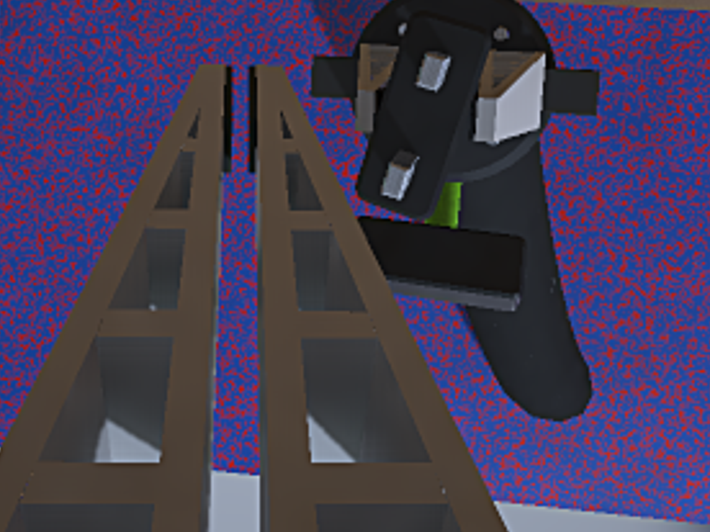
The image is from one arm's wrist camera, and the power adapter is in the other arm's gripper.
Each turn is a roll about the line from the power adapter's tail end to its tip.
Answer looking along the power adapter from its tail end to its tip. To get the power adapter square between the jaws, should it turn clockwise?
yes
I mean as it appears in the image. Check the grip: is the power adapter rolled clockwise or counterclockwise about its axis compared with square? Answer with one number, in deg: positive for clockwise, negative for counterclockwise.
13.9
